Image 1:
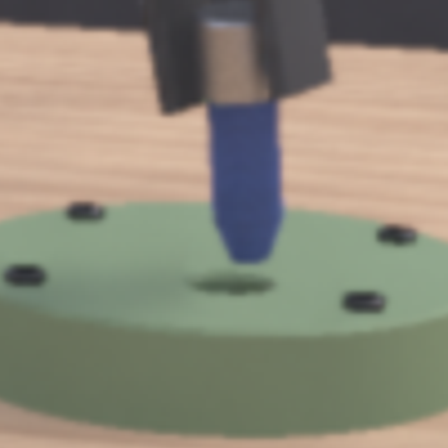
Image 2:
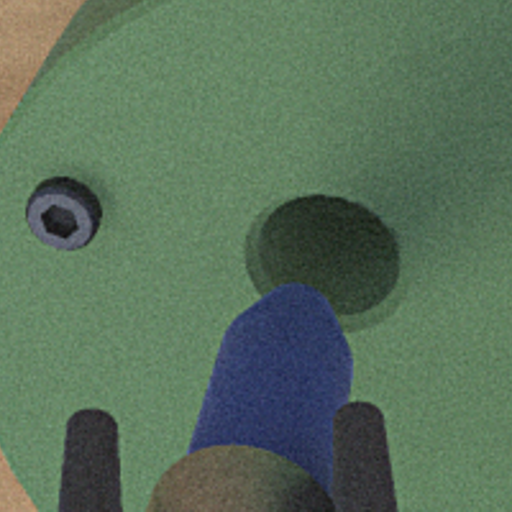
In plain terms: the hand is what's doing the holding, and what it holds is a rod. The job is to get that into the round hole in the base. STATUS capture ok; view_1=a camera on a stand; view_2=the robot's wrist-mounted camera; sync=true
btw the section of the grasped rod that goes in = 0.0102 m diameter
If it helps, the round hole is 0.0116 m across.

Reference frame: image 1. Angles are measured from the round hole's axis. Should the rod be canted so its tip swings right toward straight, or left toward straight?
Left
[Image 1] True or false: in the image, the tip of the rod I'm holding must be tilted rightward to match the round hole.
False
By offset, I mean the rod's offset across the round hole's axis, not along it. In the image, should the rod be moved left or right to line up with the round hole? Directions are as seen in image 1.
Left
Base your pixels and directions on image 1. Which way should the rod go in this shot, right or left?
It should go left.
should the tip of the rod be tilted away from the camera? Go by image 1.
no
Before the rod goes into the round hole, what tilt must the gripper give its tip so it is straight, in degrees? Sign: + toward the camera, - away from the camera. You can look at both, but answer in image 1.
+5.3°
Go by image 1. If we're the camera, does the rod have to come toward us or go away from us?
toward us
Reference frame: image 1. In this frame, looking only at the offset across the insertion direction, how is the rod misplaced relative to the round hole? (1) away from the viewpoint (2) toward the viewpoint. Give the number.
1
